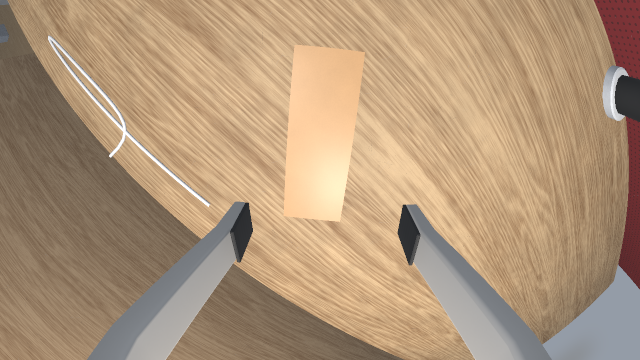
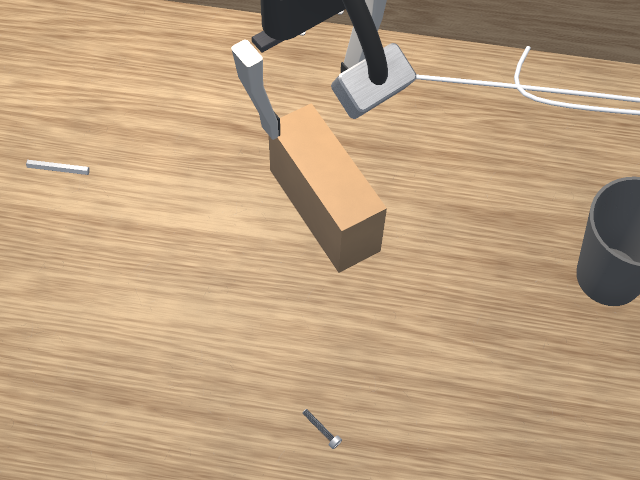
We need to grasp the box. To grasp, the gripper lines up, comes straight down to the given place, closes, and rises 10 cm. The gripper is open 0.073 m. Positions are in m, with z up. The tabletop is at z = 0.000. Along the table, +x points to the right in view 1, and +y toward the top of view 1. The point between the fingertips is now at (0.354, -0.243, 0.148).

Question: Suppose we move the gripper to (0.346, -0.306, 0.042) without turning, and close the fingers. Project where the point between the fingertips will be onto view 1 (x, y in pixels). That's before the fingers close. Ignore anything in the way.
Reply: (317, 211)

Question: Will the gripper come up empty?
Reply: Yes
